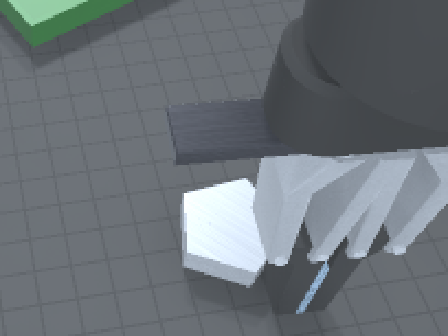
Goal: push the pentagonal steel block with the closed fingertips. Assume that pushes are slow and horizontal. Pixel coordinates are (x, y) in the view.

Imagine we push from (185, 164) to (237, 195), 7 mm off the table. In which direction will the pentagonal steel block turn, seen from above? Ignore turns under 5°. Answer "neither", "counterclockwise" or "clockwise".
clockwise
